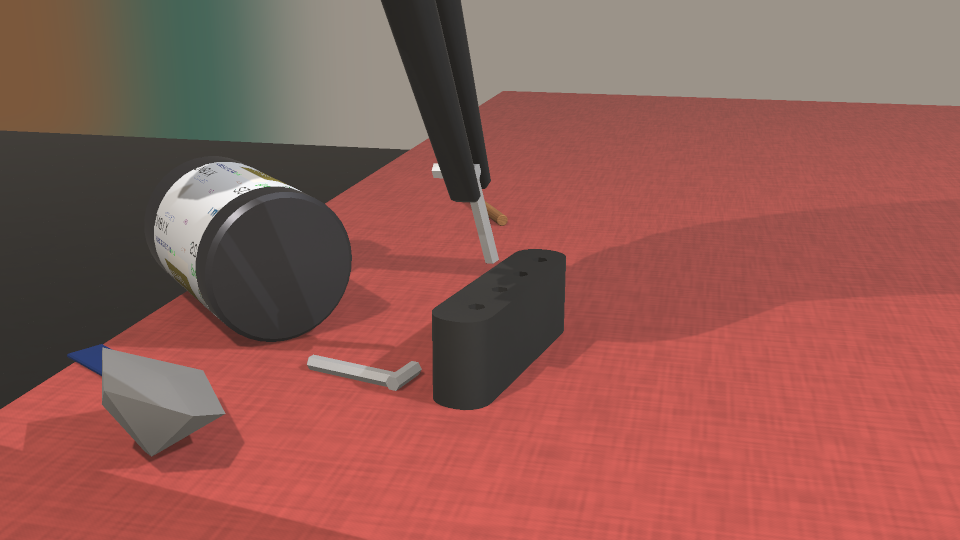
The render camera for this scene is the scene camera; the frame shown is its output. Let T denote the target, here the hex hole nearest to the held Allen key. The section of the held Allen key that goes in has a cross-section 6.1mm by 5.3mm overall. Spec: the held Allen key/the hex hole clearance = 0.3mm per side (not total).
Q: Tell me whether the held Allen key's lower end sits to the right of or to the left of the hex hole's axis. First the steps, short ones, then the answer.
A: Tip at (491, 260), hex hole at (499, 289)
Gap along the axis ≈ 11.4 mm
Pushed straight in, it lands at (491, 288)
Its miss has a component of 8.0 px left
Scale that way ≈ 2.61 px/mm
Offset = 8.0 / 2.61 = 3.1 mm
So: Left
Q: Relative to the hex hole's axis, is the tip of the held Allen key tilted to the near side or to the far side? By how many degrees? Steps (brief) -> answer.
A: If it were straight, the held Allen key would be seen about 73° from end-on
It's seen about 56° from end-on
Its tail end leans 73 - 56 = 17° to the near side, so its tip points to the far side
So: 17 degrees to the far side
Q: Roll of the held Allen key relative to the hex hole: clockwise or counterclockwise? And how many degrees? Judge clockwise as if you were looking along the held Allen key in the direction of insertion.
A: Can't tell exactly from this view: somewhere between 4 degrees clockwise and 25 degrees counterclockwise. A closer look or another angle would help.
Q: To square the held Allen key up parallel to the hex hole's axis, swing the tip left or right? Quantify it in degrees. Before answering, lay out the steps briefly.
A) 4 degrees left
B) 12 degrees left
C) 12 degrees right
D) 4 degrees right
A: Tip at (491, 260)
20 mm back along its center line: (481, 216)
If it were straight, that would be at (492, 208)
The difference has a component of 11.1 px left
At about 2.7 px/mm, that's 11.1 / 2.7 = 4.1 mm
Its tail end leans asin(4.1 / 20) = 12° that way, so its tip points right
So: B
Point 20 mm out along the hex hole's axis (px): (500, 239)
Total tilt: 21 degrees
